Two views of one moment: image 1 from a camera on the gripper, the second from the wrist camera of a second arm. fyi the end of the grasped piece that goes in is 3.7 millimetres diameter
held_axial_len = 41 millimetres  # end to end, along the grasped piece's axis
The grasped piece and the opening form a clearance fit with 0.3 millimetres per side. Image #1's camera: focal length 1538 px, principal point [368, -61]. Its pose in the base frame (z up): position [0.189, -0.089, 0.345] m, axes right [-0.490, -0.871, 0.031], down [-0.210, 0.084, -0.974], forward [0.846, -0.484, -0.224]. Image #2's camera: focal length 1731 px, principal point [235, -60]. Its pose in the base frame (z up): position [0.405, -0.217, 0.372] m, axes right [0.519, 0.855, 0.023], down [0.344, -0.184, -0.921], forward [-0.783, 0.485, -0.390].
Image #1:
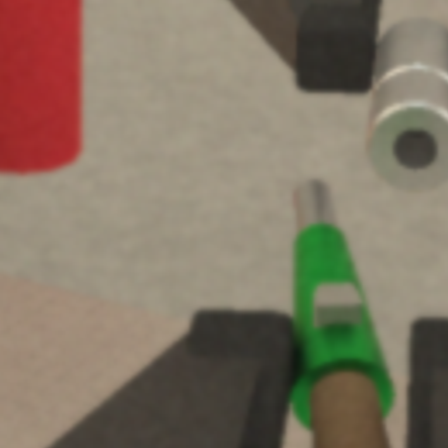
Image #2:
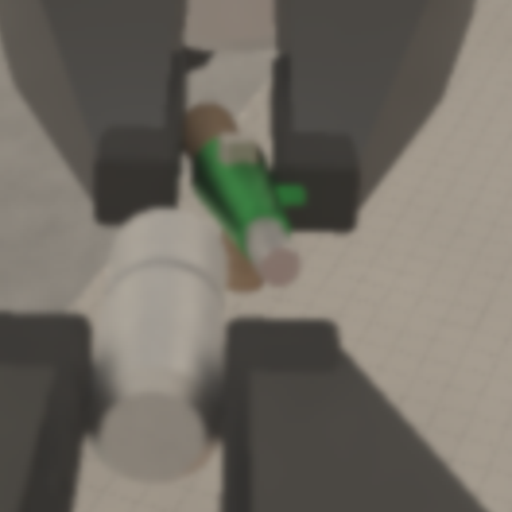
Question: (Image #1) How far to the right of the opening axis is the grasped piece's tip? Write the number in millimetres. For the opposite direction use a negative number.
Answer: -8.9
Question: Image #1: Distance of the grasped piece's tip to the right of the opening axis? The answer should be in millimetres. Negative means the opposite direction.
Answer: -8.9
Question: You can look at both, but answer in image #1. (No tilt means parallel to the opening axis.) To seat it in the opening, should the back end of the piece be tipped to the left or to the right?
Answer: left
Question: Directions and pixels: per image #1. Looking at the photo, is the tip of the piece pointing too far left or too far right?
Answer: It's pointing too far left.
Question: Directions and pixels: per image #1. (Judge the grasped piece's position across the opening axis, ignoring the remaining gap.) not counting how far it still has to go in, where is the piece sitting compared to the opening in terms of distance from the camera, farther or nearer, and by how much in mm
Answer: farther, 3.6 mm
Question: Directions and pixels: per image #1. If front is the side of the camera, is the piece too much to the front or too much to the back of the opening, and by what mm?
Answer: Too much to the back, 3.6 mm.
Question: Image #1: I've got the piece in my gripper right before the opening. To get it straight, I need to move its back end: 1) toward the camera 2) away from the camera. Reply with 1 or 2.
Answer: 1
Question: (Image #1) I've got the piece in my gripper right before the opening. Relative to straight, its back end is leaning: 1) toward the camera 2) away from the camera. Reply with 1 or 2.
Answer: 2
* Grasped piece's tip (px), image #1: [312, 195]
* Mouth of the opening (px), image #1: [415, 149]
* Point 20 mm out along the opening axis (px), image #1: [411, 255]
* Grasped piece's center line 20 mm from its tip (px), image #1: [335, 345]
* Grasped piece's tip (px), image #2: [280, 266]
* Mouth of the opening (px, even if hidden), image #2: [168, 258]
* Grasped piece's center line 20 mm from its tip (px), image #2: [239, 192]
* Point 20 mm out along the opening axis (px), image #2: [178, 149]
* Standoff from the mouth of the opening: 4.4 mm
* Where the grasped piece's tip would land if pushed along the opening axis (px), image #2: [281, 294]
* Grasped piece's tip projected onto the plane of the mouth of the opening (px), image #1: [316, 174]
